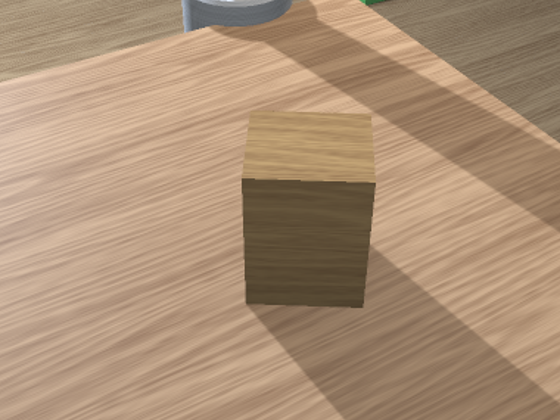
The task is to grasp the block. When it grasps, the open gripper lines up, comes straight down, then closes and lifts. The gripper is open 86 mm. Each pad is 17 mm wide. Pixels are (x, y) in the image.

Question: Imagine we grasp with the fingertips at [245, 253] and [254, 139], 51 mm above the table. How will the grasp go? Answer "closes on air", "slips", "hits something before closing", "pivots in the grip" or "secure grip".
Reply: secure grip
